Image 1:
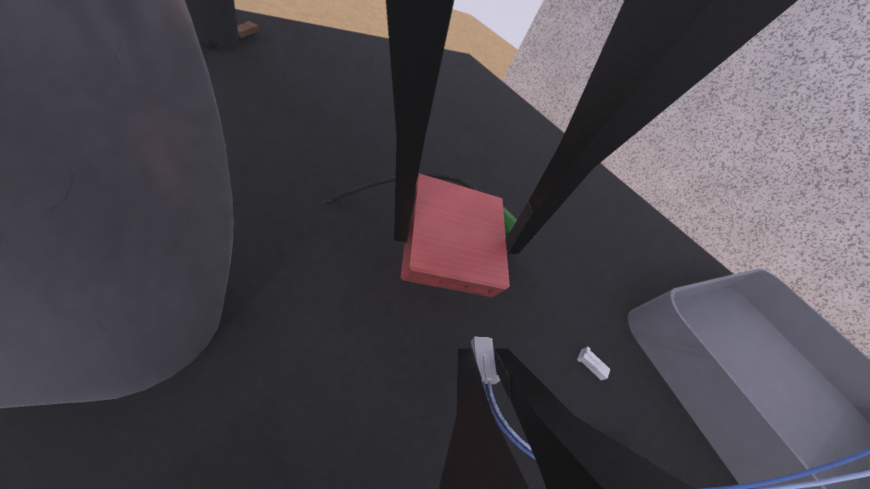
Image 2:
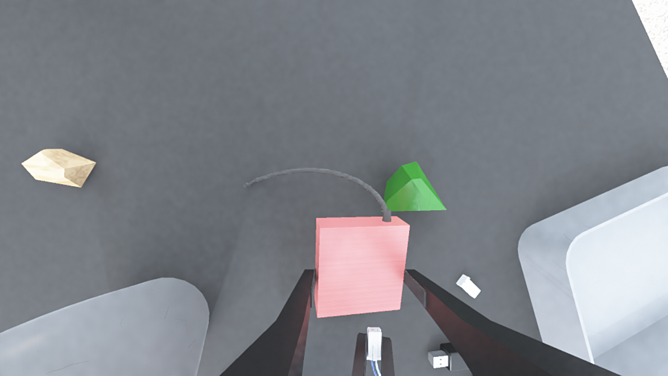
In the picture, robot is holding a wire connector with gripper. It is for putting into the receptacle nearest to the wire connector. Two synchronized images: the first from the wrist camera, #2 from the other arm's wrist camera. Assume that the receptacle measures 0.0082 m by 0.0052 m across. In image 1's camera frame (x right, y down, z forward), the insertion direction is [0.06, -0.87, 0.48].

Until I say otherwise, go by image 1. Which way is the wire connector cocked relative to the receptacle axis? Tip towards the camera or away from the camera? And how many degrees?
Away, 9 degrees
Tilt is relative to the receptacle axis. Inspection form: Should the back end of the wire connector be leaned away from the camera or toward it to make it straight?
The back end should be leaned 9° away from the camera.
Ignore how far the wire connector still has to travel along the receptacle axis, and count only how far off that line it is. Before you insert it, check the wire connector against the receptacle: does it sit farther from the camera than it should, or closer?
Farther
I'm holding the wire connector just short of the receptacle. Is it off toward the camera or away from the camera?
It's off away from the camera.
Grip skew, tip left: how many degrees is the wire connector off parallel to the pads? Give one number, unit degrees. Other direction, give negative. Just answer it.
0
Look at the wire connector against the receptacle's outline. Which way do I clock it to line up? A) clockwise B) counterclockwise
A
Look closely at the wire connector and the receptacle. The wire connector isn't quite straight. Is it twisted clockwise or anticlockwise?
anticlockwise
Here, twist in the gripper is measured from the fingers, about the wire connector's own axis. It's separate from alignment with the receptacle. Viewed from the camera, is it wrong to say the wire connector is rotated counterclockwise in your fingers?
Yes
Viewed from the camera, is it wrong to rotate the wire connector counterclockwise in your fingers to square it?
No
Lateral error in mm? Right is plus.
-1.3 mm
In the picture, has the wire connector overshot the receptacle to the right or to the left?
It has overshot to the left.
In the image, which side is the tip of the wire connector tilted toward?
Left
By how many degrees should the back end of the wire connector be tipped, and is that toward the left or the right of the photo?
4°, toward the left.
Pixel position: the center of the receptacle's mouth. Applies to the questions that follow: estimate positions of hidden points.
(482, 290)
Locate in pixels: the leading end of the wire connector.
(481, 339)
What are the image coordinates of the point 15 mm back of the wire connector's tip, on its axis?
(485, 376)
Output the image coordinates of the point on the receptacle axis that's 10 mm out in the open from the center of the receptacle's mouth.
(483, 312)
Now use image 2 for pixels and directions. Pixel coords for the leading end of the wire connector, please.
(374, 329)
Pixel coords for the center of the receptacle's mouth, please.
(378, 303)
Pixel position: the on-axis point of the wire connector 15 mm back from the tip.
(373, 353)
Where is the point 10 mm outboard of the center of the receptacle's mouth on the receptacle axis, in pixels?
(377, 317)
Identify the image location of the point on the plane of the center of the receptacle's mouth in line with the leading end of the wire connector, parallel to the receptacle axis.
(377, 300)
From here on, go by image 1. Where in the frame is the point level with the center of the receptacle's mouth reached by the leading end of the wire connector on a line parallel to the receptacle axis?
(480, 292)
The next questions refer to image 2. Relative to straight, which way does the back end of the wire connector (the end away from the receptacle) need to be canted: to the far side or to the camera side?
Far side
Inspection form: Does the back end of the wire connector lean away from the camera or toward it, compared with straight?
The back end leans 9° toward the camera.
